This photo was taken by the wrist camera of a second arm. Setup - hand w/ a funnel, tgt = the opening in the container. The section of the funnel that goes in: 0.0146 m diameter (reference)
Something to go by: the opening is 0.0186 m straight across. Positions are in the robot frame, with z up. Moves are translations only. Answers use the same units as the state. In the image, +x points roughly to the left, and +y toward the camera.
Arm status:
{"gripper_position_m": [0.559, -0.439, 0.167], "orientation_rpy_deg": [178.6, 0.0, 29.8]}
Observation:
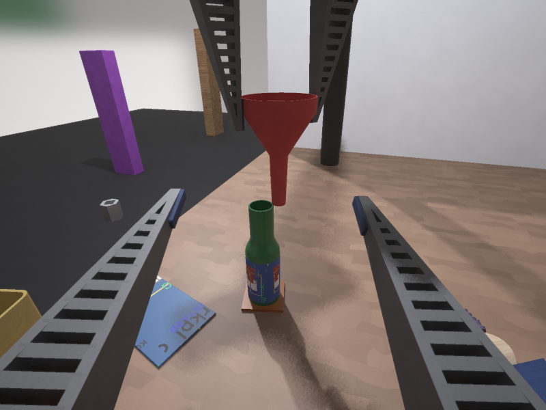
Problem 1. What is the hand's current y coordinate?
-0.439 m
